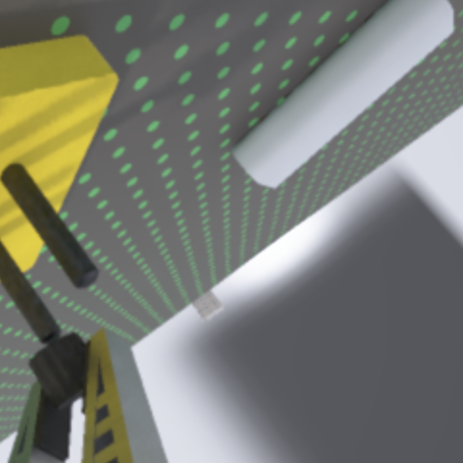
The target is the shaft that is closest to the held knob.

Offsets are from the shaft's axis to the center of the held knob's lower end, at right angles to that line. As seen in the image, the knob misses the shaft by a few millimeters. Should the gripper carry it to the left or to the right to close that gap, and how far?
To the right, 1 mm
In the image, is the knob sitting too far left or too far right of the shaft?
Left
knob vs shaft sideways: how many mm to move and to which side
1 mm, right
